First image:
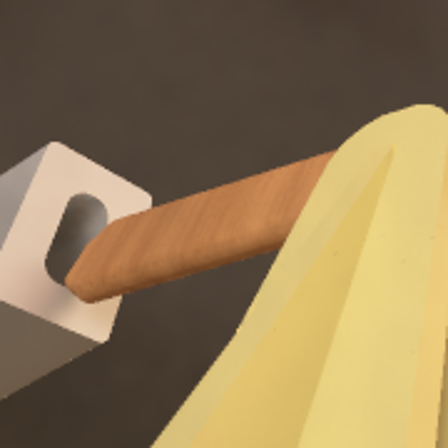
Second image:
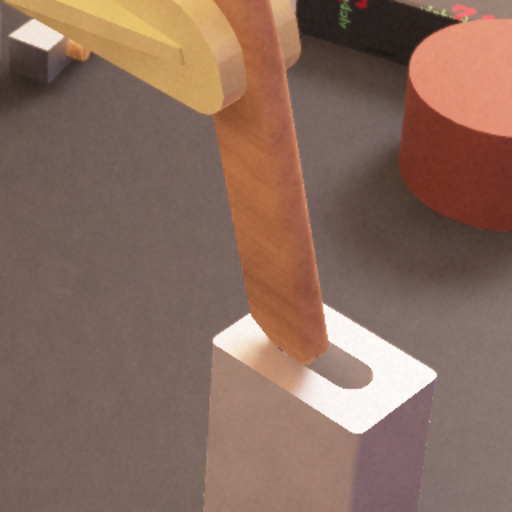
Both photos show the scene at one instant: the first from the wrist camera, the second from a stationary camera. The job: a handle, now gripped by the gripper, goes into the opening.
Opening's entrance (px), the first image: (78, 238)
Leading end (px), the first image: (84, 266)
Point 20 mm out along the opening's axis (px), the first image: (168, 182)
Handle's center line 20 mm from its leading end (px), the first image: (193, 233)
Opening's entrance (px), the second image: (323, 357)
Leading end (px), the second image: (292, 346)
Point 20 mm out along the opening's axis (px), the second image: (334, 252)
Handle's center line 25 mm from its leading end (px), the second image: (271, 223)
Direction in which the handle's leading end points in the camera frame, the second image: [0.17, 0.73, 0.67]
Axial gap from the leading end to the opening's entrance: 0.6 mm
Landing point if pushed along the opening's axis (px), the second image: (292, 349)
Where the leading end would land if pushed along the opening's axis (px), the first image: (81, 268)
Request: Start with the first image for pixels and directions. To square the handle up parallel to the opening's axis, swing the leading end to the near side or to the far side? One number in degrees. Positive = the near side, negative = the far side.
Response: -1
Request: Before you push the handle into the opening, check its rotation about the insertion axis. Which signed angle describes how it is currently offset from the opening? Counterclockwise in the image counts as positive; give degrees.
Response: -9°
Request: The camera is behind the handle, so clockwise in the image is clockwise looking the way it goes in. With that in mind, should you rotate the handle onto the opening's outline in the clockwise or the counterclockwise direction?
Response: Rotate it in the counterclockwise direction.
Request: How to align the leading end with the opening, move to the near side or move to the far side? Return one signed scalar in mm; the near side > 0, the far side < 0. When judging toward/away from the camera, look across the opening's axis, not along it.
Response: -2.7
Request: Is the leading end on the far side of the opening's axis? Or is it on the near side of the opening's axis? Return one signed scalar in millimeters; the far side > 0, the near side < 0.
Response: -2.7
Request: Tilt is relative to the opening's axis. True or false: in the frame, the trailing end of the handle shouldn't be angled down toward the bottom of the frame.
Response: True
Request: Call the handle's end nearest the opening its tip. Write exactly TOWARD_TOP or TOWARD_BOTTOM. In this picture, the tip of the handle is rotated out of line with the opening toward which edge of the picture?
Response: TOWARD_TOP
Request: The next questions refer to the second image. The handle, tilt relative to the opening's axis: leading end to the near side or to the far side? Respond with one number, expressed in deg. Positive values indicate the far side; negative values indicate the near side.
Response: 5
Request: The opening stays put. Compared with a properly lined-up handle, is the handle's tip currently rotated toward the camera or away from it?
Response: The tip is rotated 5° away from the camera.
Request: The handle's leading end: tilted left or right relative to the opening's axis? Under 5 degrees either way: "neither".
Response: Right
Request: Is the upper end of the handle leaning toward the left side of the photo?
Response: Yes
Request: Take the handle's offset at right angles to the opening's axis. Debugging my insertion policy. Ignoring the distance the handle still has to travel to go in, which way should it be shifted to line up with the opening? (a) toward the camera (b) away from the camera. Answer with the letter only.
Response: a
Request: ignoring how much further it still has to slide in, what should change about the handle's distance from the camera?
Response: make it closer
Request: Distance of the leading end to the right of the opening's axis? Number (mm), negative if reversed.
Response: -4.8
